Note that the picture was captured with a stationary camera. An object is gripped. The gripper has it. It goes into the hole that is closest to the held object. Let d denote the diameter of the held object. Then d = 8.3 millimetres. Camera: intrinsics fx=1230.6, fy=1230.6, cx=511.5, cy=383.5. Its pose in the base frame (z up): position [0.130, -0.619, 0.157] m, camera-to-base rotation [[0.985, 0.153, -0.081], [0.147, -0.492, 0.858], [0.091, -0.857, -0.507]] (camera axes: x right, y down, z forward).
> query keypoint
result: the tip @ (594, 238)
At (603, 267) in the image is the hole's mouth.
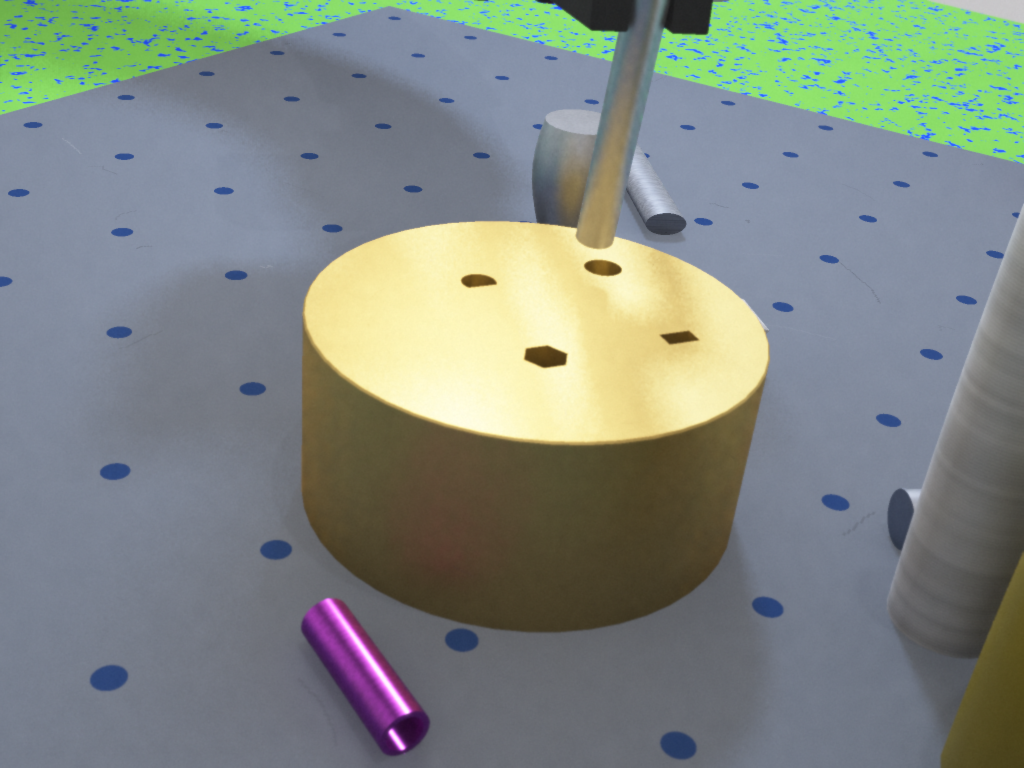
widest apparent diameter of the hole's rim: 38 px
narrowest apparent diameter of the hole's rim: 16 px
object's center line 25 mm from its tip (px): (617, 135)
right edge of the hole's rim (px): (622, 270)
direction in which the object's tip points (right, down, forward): [-0.14, 0.75, 0.64]
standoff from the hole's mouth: 0.0087 m
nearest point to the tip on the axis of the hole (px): (608, 231)
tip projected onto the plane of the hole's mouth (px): (589, 274)

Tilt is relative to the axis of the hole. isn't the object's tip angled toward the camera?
no

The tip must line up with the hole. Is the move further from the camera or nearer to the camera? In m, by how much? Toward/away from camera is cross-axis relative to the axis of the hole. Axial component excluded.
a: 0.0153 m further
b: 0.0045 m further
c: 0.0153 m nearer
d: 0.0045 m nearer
b

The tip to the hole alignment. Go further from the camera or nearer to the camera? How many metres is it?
0.0045 m further

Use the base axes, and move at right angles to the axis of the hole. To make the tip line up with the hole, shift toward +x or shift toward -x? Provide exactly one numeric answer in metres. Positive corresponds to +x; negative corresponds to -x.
0.0026

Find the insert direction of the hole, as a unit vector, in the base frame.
[0.00, 0.00, -1.00]

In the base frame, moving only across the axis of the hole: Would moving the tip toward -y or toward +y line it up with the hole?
+y

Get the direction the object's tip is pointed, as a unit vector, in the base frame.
[-0.08, 0.16, -0.98]

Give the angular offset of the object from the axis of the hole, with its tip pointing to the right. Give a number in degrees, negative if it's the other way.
-4
